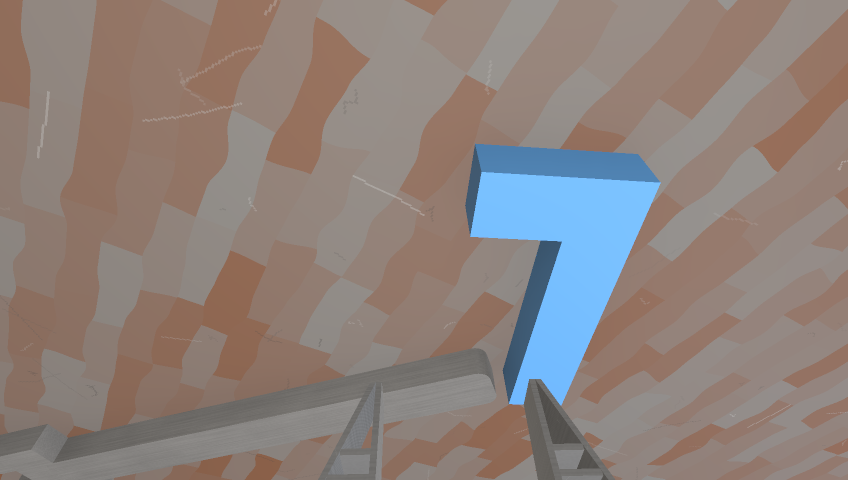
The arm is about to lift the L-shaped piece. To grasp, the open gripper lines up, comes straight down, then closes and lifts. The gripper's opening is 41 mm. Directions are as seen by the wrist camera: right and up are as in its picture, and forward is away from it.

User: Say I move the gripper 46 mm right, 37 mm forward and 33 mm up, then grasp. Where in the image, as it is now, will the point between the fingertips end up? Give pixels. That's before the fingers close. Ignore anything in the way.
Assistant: (575, 269)

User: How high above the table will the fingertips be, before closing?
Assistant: 6 mm

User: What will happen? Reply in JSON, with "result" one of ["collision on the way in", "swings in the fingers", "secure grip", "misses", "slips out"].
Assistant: {"result": "secure grip"}
